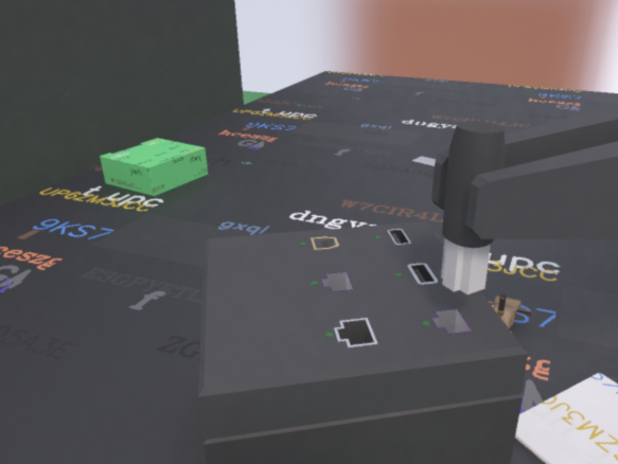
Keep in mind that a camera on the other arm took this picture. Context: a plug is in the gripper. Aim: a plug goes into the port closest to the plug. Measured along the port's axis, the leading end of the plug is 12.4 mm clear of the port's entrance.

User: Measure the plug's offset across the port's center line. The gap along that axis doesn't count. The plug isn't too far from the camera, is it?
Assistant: Yes, it is.

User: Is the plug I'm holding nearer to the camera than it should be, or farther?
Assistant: It's farther than it should be.

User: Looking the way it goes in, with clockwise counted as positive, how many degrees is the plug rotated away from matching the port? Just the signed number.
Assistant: -21
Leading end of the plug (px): (462, 283)
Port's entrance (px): (452, 321)
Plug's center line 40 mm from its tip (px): (477, 149)
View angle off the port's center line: 57°
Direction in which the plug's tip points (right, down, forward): [-0.01, 0.88, 0.48]
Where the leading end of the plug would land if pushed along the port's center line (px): (458, 319)
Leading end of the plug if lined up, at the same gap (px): (456, 285)
